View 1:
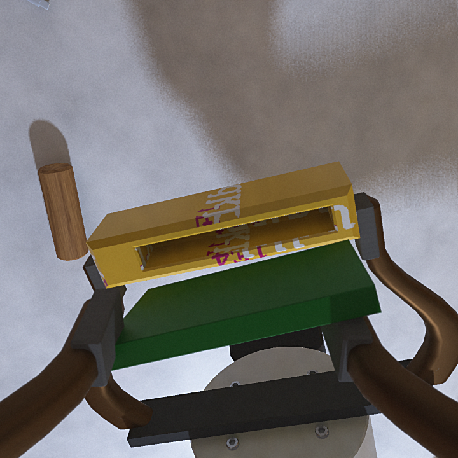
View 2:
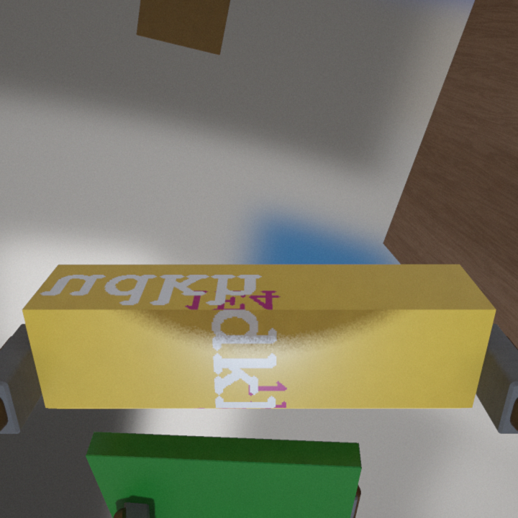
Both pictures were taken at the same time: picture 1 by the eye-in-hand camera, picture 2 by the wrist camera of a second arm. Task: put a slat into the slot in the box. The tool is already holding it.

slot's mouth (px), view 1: [233, 239]
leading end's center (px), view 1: [247, 274]
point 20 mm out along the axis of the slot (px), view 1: [229, 274]
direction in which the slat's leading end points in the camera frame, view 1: [0.12, -0.22, 0.97]
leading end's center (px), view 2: [223, 448]
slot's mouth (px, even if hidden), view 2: [238, 385]
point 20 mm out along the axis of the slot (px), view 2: [240, 454]
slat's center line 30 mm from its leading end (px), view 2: [229, 512]
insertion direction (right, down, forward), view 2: [0.00, -0.90, -0.44]
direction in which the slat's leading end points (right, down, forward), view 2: [-0.01, -0.78, -0.63]
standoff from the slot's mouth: 12.5 mm
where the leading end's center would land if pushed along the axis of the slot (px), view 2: [221, 403]
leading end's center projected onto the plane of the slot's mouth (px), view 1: [247, 253]
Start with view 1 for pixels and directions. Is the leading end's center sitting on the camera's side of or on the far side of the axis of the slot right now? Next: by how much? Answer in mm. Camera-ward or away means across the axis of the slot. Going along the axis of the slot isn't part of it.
far side, 4.2 mm
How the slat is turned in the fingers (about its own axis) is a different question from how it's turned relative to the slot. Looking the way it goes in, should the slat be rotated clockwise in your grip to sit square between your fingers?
Yes
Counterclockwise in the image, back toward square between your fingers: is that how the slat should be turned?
No
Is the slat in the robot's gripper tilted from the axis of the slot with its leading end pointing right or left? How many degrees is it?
right, 4 degrees
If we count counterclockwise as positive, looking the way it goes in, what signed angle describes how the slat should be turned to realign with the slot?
-3°
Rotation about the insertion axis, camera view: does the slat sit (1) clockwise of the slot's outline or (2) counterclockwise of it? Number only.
2
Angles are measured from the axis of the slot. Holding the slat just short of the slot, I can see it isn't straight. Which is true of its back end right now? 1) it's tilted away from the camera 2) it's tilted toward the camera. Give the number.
2
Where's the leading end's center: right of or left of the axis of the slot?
right
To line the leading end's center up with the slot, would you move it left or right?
left
